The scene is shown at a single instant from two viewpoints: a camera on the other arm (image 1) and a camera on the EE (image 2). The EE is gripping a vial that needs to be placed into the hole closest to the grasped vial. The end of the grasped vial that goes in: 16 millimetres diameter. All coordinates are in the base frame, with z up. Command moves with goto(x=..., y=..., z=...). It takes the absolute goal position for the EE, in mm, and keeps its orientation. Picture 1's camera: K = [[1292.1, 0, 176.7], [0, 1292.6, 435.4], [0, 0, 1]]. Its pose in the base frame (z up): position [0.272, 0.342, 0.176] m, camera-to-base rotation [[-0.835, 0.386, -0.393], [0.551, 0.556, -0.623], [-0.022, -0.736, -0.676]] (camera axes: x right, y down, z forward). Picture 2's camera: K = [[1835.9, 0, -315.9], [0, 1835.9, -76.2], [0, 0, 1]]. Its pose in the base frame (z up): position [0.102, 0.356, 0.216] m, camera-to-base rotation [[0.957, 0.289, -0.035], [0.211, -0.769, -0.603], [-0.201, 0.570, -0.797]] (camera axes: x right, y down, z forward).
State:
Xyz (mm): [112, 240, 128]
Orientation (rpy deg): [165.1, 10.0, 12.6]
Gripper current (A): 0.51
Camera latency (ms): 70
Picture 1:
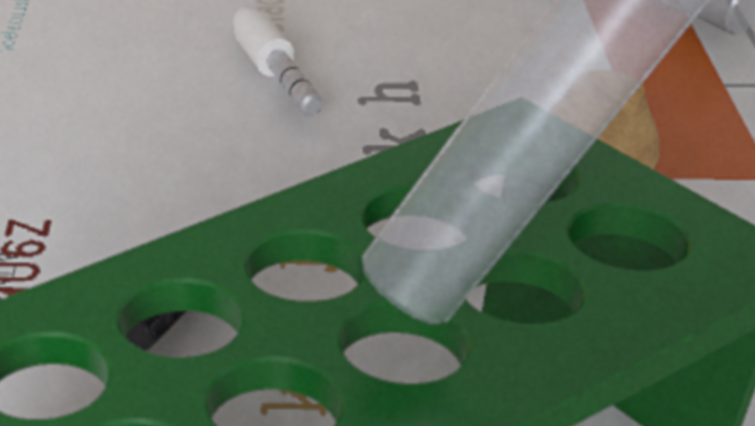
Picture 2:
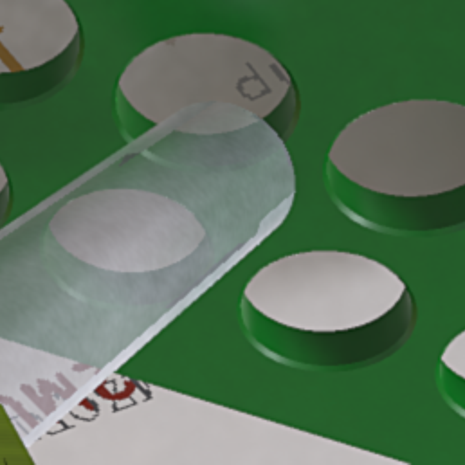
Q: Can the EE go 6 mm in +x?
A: goto(x=118, y=240, z=128)
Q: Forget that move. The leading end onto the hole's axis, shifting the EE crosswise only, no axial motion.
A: goto(x=110, y=240, z=128)
